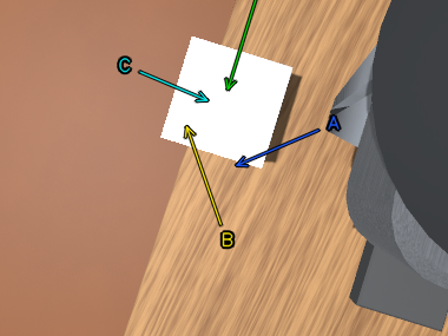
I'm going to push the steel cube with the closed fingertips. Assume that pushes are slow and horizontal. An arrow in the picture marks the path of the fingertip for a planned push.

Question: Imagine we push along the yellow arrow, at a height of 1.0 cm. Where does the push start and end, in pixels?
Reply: From (220, 224) to (186, 127)

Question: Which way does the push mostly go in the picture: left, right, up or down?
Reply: up

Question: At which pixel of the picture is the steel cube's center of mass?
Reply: (224, 105)

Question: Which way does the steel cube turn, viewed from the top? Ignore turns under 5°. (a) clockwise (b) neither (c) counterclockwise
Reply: a
